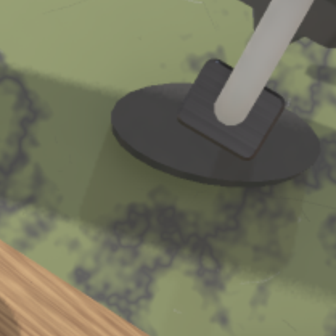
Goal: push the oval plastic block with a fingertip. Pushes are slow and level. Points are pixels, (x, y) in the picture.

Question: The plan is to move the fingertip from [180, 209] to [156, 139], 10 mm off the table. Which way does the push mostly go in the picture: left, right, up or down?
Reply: up

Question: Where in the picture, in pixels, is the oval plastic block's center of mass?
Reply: [213, 136]

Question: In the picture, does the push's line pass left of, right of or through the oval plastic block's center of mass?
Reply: Left of it

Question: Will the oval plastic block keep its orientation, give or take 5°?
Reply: No.
